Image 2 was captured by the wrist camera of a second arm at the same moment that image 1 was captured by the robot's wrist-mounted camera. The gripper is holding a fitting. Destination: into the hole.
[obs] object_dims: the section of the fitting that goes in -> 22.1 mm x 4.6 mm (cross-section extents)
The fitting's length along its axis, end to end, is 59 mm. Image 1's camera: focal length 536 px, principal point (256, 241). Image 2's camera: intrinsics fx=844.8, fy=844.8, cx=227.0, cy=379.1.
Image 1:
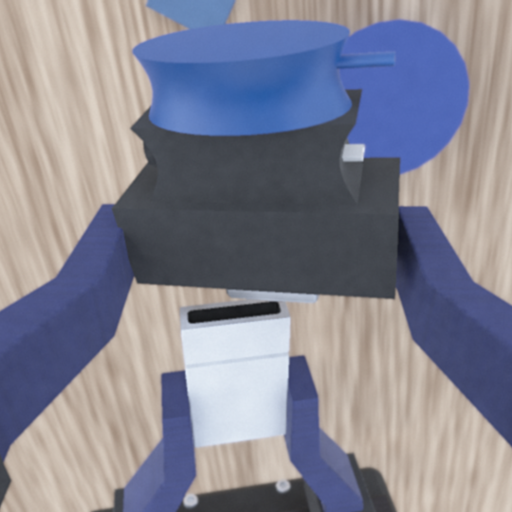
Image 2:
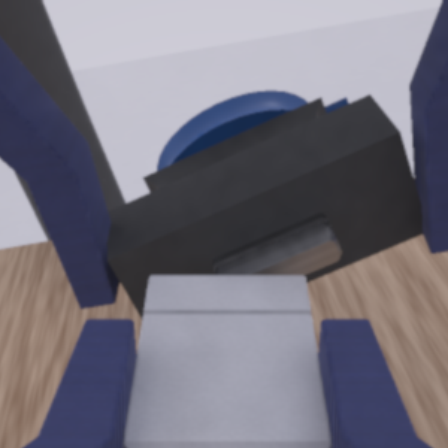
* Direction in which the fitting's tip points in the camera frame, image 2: [0.12, 0.59, -0.80]
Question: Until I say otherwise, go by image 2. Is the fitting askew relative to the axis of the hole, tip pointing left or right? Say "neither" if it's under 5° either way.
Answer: Right
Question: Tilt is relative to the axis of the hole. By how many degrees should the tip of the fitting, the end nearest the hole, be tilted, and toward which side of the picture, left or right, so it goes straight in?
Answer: 7° to the left
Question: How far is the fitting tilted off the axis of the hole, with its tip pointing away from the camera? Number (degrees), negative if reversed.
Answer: 2
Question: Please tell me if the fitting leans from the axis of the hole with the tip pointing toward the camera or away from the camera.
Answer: Away
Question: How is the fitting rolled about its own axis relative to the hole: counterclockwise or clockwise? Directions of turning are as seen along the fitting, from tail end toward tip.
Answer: Clockwise
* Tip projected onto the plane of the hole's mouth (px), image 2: (282, 289)
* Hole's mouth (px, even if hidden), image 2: (227, 297)
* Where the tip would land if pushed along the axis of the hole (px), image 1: (272, 312)
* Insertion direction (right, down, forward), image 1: [0.01, 0.83, 0.55]
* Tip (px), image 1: (273, 294)
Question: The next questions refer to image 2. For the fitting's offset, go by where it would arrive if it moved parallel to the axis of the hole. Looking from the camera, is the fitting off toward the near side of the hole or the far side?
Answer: Near side
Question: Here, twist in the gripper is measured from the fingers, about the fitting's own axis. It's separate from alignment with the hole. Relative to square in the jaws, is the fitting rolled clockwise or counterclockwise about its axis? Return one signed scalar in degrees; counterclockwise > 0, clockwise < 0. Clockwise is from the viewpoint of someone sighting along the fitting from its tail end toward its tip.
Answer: -12
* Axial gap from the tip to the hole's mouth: 0.6 cm
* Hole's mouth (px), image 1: (234, 312)
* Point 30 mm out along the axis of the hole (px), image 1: (229, 203)
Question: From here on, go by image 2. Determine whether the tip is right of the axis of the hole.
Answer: Yes
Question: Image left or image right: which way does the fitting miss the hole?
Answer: Image right
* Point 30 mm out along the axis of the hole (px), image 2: (227, 222)
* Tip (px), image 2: (280, 273)
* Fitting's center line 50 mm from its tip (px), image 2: (241, 161)
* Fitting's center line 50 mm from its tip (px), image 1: (243, 88)
